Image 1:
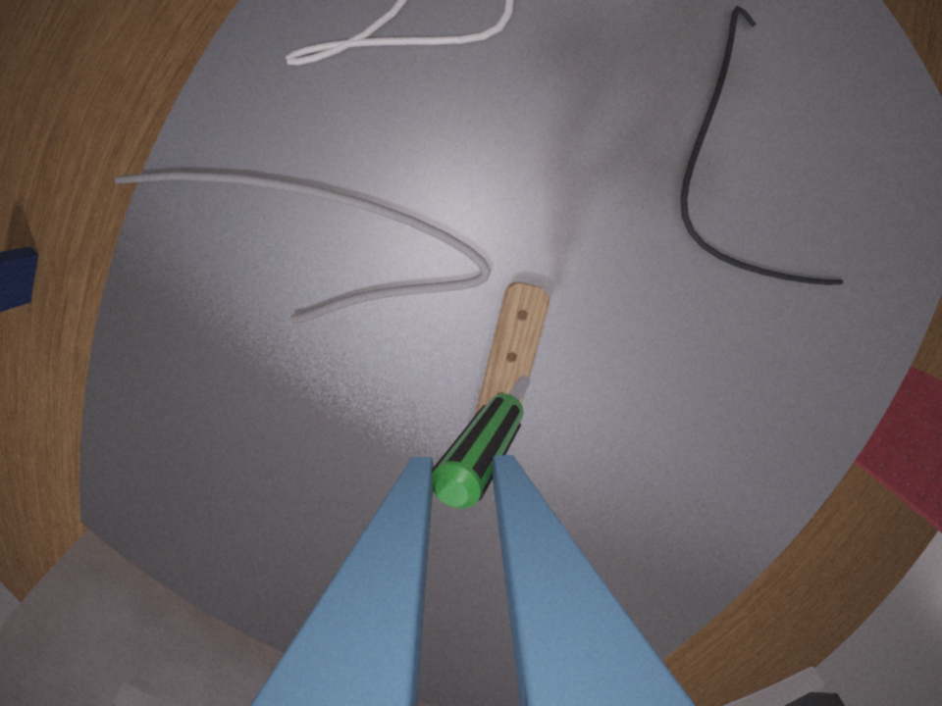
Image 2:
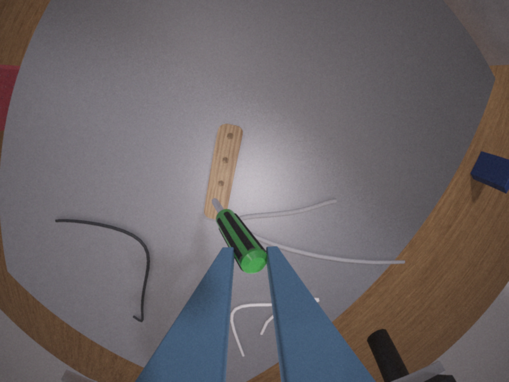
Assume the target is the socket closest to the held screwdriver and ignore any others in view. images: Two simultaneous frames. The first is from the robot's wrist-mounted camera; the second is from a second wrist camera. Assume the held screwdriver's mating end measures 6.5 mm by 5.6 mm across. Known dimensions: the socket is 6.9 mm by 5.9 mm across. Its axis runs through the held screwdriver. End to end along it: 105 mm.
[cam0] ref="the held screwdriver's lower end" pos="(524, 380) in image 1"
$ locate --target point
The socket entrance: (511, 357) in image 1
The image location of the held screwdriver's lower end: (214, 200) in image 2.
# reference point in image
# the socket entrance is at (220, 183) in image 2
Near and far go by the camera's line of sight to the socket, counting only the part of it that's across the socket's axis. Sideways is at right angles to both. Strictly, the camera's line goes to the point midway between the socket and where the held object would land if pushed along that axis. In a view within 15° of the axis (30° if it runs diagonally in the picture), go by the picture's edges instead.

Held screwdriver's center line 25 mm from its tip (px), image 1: (513, 398)
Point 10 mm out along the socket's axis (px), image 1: (513, 362)
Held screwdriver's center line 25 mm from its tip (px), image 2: (220, 210)
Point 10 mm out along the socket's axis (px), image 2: (219, 186)
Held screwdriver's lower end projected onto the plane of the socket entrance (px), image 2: (220, 185)
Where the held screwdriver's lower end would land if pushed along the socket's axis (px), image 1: (512, 353)
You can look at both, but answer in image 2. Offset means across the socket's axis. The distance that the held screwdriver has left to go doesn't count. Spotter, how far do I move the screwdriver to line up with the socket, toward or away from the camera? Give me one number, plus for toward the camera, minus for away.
+3 mm
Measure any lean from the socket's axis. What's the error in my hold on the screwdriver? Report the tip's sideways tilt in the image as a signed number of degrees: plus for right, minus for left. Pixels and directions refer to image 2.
-19°
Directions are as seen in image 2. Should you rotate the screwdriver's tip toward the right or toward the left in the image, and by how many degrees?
Toward the right, 19°
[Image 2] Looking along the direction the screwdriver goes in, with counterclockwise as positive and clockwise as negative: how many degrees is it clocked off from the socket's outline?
13°
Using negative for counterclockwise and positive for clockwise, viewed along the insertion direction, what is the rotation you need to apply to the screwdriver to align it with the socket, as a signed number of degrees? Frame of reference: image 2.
+13°
